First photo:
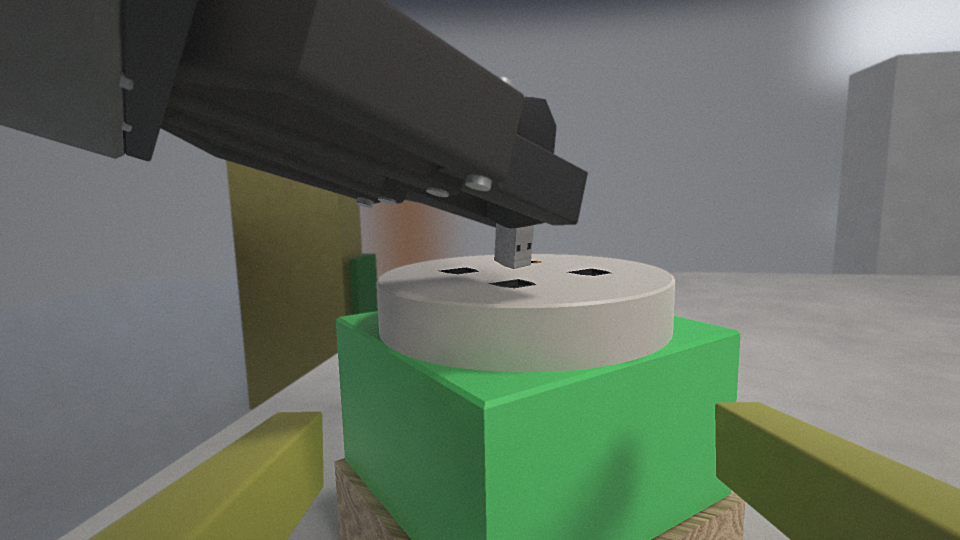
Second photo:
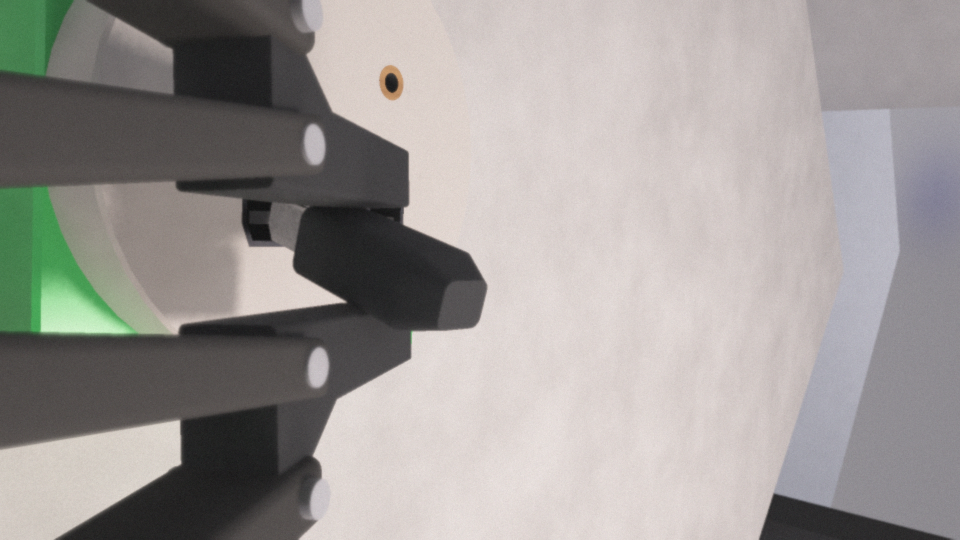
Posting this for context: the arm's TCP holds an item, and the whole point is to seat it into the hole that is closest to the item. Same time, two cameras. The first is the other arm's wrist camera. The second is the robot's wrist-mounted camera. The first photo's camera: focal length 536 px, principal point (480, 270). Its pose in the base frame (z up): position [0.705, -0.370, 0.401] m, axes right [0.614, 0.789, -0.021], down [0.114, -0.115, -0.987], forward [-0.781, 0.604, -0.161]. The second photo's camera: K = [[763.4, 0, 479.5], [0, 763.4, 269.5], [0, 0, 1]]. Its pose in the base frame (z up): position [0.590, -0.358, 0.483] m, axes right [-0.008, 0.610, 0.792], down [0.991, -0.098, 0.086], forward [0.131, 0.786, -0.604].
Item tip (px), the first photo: (514, 262)
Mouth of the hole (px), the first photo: (514, 283)
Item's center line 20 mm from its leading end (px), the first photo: (519, 189)
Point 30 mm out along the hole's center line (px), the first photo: (513, 170)
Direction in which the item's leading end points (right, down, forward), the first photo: [-0.04, 0.92, 0.39]
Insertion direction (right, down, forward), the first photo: [0.02, 0.99, 0.16]
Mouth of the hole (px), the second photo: (268, 217)
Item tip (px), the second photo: (289, 219)
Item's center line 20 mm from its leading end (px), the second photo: (361, 255)
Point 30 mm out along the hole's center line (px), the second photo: (393, 227)
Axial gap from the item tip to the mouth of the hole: 5.7 mm
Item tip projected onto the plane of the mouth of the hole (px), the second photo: (268, 217)
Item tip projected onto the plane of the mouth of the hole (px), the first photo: (514, 283)
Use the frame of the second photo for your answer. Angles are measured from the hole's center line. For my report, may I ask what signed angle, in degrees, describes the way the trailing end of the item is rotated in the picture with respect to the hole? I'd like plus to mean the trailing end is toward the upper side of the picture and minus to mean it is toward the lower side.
-13°
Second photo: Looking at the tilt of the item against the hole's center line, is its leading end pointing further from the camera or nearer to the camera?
Further
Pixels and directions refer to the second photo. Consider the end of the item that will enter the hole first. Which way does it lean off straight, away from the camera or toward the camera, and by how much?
Away from the camera, 4°
